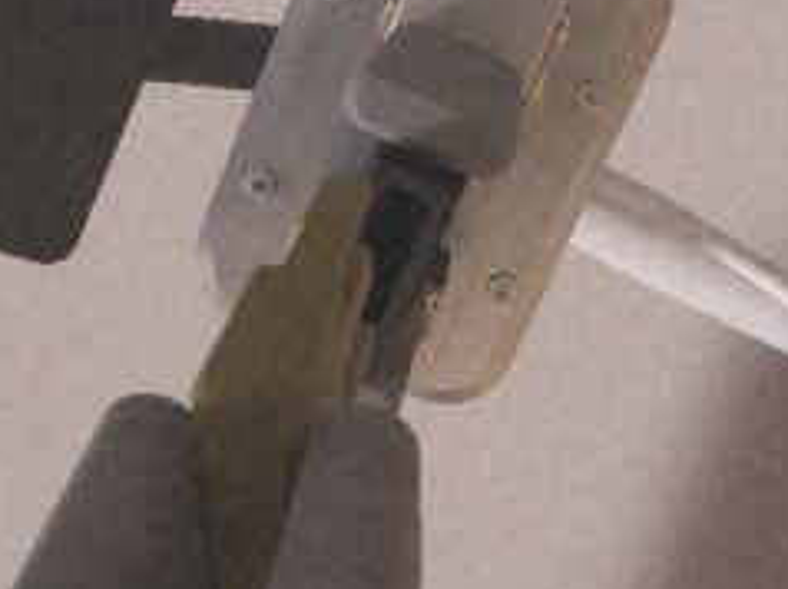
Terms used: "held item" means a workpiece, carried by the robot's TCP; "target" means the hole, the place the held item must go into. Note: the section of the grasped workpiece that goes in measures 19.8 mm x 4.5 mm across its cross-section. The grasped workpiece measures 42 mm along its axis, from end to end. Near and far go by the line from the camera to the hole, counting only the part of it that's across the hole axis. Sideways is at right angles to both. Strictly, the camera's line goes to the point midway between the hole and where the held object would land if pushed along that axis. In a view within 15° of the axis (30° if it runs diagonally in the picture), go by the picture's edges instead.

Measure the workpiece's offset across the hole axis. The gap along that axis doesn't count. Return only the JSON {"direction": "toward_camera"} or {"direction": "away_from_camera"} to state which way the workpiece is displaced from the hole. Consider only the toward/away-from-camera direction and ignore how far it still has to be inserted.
{"direction": "toward_camera"}

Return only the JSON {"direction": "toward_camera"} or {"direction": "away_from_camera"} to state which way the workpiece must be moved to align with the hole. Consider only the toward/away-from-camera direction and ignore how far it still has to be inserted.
{"direction": "away_from_camera"}

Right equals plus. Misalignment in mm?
-2.9 mm

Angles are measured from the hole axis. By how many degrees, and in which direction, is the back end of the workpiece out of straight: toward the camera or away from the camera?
9°, away from the camera

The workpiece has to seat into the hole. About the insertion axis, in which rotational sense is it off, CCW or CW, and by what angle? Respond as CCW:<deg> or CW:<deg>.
CCW:22
